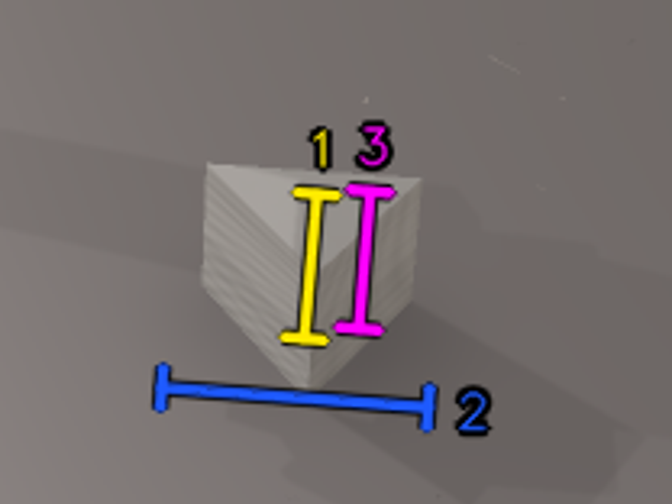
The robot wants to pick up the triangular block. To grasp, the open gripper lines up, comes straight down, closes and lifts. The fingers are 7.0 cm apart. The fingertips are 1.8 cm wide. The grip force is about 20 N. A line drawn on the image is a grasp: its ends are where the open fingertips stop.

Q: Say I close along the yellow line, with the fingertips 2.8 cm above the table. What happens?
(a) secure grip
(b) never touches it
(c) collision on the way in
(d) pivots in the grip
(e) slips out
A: a
